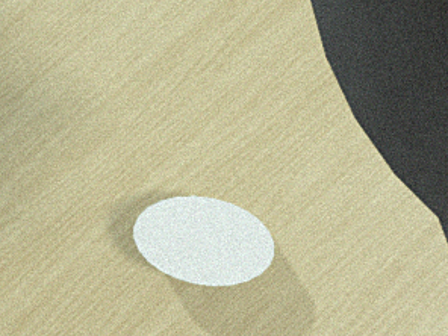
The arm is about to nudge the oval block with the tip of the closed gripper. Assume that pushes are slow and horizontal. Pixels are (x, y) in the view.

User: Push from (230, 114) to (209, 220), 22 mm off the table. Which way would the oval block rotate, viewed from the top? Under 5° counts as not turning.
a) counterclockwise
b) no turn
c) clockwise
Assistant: b
